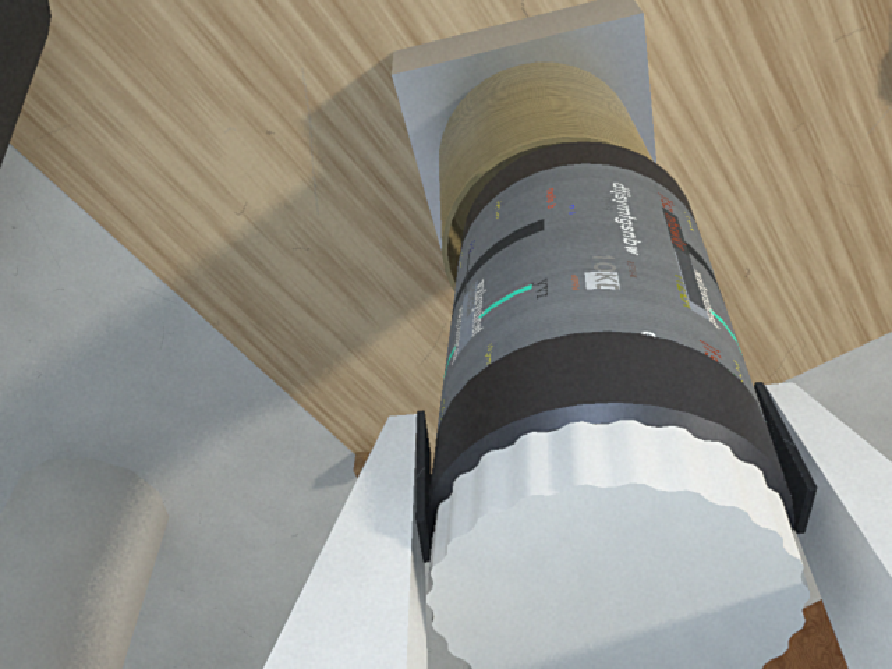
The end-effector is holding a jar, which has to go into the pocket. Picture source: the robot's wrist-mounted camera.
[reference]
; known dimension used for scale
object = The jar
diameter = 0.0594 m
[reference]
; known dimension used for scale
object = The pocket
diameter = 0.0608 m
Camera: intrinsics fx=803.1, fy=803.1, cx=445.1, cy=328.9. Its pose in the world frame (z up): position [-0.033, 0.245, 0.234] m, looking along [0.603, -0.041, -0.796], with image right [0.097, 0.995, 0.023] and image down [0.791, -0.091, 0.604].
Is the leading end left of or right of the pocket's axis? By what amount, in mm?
Right, 4.5 mm

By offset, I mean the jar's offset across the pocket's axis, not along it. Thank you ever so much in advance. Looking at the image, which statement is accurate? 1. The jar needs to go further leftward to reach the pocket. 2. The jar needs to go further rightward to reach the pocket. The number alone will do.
1

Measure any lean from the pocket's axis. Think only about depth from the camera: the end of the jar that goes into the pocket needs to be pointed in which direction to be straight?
Toward the camera

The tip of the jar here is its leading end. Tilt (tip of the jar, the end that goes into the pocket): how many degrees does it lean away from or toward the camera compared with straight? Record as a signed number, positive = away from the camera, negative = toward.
2°

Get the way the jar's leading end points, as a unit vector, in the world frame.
[0.02, 0.10, -0.99]

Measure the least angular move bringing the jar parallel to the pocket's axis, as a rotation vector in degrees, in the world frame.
[-6, 1, 0]

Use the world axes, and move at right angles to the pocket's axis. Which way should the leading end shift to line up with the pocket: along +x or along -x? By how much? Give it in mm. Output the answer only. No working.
+x, 5.1 mm

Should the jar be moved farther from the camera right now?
Yes

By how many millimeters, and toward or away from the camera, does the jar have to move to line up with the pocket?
4.2 mm away from the camera.

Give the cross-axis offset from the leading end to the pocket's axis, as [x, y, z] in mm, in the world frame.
[5.1, -3.4, 0.0]

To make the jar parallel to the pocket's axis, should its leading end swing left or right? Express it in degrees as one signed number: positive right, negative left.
-5

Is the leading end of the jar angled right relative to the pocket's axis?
Yes

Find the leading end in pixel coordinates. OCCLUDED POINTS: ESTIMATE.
(576, 246)

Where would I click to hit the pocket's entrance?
(559, 247)

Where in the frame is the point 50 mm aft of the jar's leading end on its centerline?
(588, 368)

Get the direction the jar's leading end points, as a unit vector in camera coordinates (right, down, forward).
[0.08, -0.59, 0.80]

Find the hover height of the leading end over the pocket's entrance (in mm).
8.6 mm

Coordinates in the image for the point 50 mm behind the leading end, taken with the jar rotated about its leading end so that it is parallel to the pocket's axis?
(613, 370)

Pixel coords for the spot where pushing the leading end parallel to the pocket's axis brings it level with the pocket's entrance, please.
(571, 229)
